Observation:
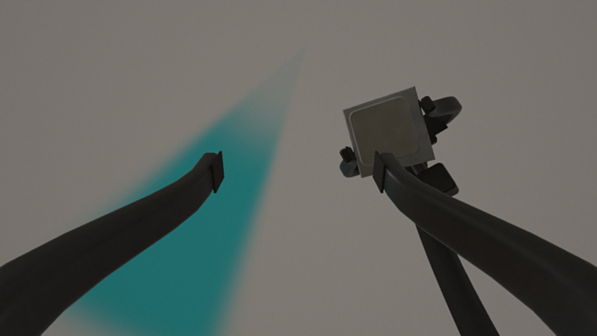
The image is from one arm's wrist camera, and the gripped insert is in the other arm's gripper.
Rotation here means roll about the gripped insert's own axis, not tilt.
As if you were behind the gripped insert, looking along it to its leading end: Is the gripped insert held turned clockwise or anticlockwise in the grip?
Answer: anticlockwise
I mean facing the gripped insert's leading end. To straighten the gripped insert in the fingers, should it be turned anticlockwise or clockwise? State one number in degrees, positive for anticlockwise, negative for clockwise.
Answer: 16
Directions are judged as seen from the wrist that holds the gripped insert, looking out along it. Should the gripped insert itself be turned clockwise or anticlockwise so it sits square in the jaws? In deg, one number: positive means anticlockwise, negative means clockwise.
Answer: -16
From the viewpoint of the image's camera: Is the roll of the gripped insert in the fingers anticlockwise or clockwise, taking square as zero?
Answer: clockwise
